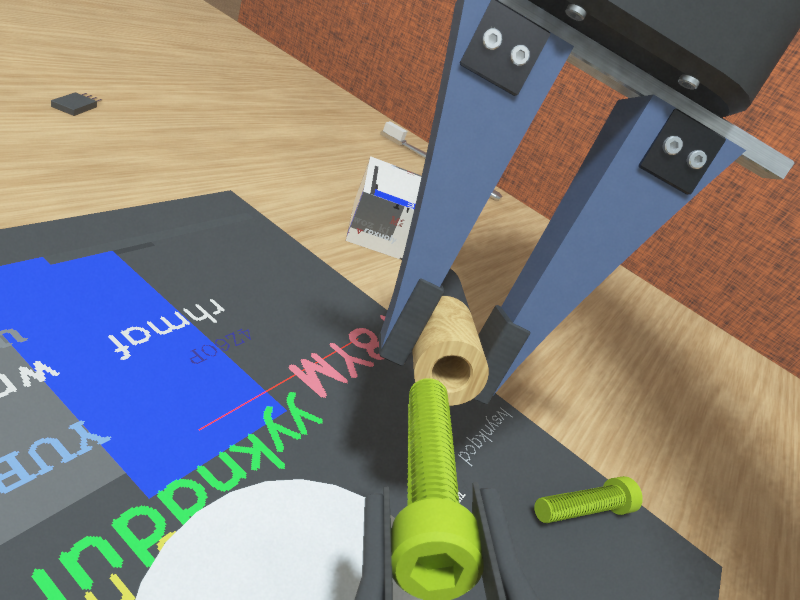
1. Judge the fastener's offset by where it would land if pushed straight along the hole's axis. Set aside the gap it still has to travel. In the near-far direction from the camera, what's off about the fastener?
It's too near the camera.
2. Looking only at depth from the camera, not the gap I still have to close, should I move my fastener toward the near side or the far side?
Toward the far side.
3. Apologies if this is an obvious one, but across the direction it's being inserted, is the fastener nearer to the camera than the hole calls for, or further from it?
nearer
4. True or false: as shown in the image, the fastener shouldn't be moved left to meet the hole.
True
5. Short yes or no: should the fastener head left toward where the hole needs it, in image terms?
No
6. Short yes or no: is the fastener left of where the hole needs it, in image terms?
Yes
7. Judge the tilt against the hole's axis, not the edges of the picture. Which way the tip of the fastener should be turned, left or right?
It should be turned to the left.
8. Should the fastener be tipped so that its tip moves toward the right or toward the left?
Its tip should move toward the left.
